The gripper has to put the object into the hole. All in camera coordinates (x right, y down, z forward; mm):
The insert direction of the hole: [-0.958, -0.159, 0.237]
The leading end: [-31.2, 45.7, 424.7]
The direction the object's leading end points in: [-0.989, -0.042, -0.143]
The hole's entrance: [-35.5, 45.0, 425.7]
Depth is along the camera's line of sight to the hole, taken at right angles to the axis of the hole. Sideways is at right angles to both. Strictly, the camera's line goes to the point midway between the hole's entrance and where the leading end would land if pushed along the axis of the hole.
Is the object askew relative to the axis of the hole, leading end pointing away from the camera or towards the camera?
towards

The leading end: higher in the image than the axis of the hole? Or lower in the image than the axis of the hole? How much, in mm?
higher, 0.1 mm

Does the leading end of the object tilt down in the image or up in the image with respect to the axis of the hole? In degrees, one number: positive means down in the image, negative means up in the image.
9
